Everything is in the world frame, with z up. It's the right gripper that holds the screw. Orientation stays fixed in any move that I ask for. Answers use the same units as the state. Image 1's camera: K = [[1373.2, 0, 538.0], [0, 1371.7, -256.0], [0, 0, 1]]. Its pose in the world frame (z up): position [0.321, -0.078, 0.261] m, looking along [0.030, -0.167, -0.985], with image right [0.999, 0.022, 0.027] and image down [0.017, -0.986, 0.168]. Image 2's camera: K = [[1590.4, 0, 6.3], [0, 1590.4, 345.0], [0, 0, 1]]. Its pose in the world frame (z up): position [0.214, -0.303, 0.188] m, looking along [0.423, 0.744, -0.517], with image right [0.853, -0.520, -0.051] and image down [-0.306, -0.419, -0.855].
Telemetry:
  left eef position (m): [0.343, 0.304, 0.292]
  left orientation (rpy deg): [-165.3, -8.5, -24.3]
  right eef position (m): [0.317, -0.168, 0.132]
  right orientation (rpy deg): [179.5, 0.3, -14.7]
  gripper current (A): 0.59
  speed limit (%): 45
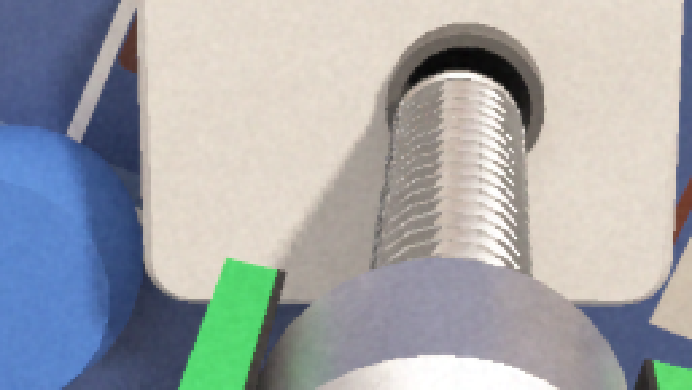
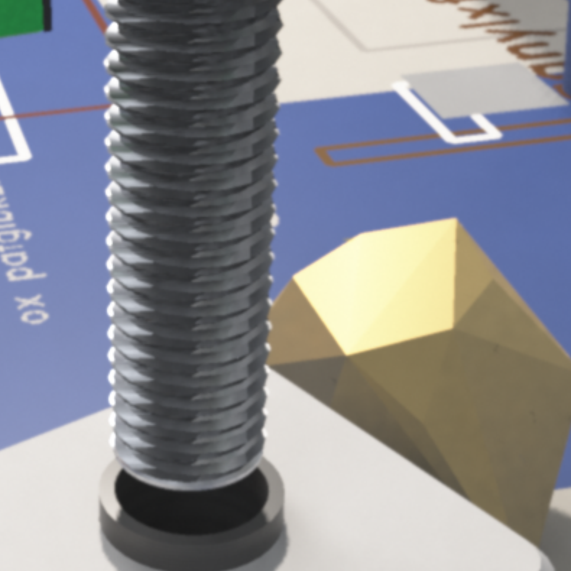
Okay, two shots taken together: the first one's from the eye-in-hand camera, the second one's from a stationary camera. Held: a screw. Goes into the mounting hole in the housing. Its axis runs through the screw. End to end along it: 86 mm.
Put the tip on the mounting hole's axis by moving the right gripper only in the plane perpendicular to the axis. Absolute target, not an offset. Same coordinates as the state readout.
[0.318, -0.168, 0.132]
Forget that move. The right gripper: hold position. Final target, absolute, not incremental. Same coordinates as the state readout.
[0.317, -0.168, 0.132]
